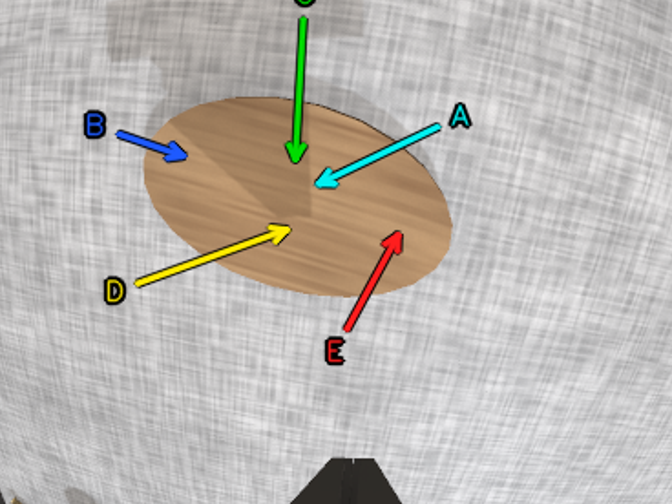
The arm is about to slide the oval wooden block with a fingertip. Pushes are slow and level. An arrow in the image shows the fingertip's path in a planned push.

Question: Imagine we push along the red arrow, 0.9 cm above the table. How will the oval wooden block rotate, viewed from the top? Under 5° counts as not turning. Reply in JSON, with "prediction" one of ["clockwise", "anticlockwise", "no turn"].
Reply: {"prediction": "anticlockwise"}
